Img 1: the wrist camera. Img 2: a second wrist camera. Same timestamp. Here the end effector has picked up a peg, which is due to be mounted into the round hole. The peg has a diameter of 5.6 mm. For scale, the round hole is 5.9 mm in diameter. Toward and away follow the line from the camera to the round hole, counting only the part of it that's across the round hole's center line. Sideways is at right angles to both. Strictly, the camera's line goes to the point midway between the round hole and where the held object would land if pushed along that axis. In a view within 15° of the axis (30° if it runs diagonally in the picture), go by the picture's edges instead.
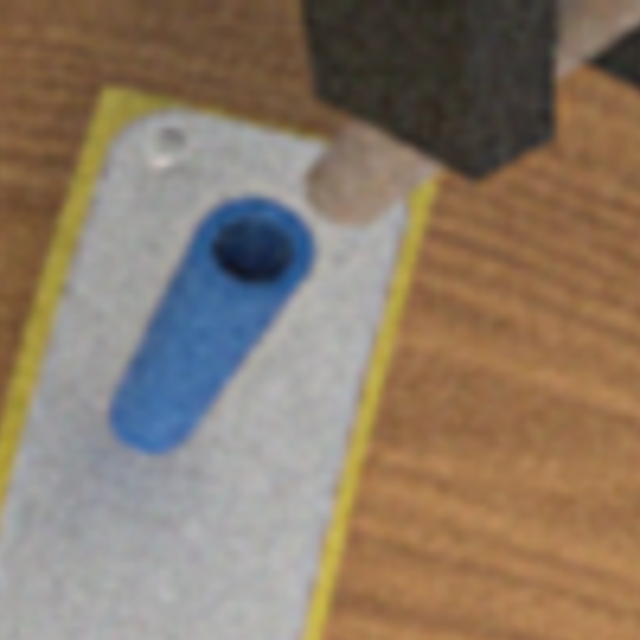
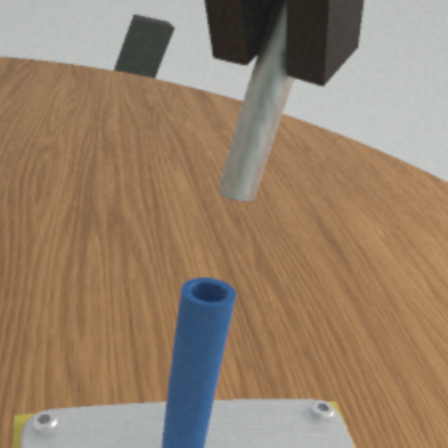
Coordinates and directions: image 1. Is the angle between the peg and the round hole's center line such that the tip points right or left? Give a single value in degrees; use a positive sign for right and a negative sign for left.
-4

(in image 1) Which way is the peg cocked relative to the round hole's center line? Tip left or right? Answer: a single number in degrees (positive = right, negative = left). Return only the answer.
-4

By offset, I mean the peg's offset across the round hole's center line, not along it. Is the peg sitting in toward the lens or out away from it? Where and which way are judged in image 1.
in

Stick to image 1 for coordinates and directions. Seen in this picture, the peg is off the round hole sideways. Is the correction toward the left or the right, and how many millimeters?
Toward the left, 2.8 mm

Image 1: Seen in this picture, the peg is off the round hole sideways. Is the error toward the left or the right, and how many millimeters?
Toward the right, 2.8 mm
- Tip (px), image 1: (346, 189)
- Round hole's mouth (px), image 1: (254, 248)
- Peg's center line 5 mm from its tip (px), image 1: (374, 164)
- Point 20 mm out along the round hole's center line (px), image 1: (332, 131)
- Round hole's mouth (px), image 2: (209, 291)
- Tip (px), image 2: (235, 195)
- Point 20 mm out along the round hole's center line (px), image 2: (232, 177)
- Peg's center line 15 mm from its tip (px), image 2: (264, 103)
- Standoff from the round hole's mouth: 16.1 mm
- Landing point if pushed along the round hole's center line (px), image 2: (217, 283)
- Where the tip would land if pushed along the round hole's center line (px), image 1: (282, 277)
